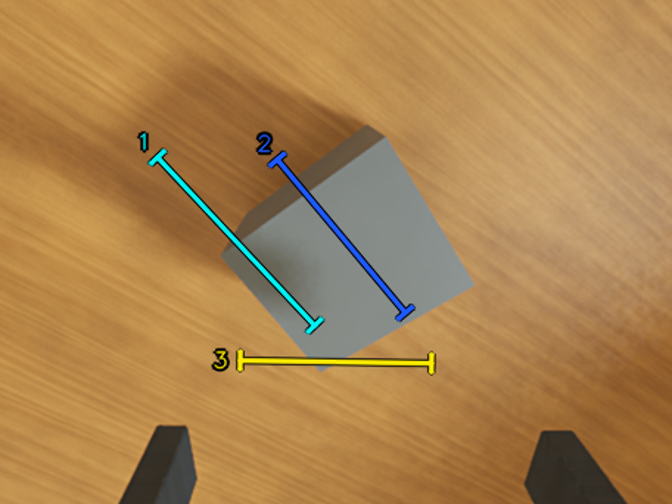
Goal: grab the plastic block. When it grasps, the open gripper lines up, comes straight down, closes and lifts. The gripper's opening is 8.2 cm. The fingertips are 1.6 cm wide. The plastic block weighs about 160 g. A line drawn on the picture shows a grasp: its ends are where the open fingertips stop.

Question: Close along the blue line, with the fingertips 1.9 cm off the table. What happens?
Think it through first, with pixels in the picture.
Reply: Open fingertips: [277, 159] and [405, 312]
Way in: clear.
The fingers overlap it by 3.3 cm from their tips.
Width at the pads: 5.6 cm
Once gripped, the pads press on it head-on.
Weight: about 160 g
Center of mass: [344, 244], 0.1 cm horizontally from the middle of where it's gripped
The pads can hold that.
Answer: It's held firmly, and lifts cleanly.
